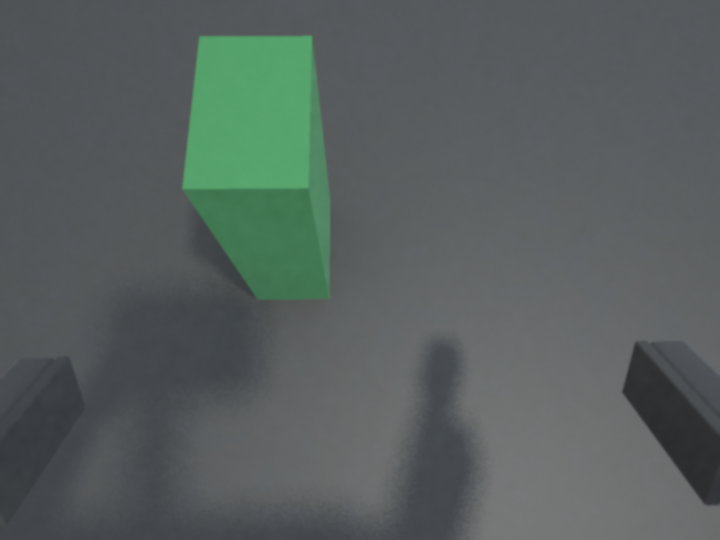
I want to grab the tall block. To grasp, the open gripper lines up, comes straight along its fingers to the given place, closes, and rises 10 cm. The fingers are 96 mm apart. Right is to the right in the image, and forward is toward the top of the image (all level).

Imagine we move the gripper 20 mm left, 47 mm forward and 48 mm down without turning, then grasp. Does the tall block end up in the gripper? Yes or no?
Yes

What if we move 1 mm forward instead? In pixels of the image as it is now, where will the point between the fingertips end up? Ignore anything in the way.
(355, 365)
